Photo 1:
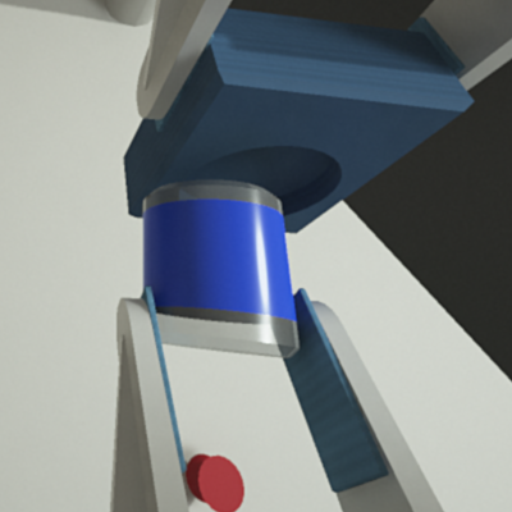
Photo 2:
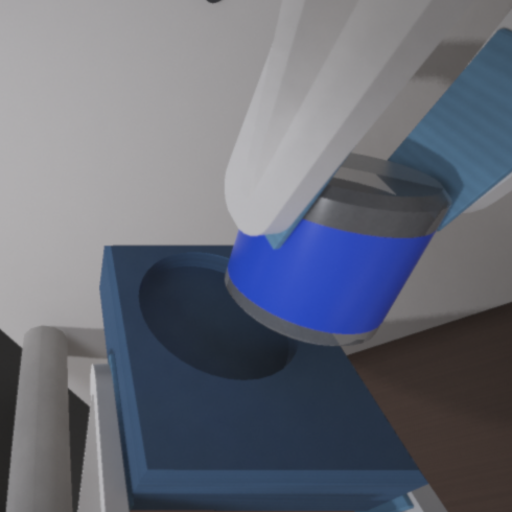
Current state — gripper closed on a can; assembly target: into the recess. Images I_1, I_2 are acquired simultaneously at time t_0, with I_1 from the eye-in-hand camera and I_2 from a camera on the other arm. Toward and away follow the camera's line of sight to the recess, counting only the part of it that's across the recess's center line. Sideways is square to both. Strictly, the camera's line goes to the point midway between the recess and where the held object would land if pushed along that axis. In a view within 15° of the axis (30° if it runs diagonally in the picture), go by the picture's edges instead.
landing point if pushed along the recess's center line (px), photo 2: [281, 317]
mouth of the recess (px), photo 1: [256, 189]
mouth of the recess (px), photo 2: [215, 306]
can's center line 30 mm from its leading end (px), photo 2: [337, 195]

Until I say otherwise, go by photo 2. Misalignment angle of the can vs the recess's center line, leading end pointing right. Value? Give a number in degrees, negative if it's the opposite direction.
7

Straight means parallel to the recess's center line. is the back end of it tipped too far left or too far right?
left
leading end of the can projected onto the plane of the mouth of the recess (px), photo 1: [203, 176]
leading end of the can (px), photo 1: [208, 198]

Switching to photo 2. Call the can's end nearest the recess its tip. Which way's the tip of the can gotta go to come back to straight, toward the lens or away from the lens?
Away

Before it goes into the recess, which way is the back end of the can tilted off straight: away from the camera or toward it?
The back end is tilted 11° away from the camera.
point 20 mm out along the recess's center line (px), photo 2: [238, 256]
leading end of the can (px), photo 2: [292, 301]

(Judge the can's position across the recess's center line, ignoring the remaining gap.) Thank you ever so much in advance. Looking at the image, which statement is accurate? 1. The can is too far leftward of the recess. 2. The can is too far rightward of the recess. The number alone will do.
2
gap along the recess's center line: 7 mm
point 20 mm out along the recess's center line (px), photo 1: [276, 257]
